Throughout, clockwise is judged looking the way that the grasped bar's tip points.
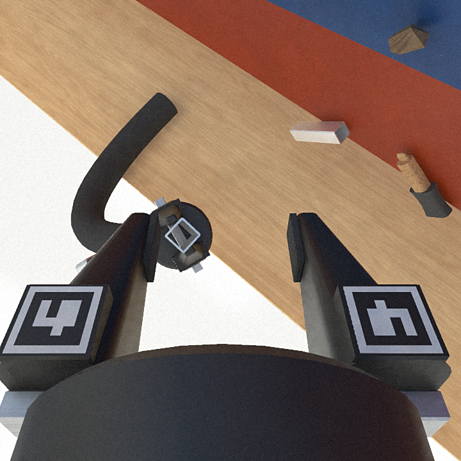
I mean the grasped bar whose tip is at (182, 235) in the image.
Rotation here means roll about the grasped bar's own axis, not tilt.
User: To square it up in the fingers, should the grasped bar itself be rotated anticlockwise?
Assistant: yes
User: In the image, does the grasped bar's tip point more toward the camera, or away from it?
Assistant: toward
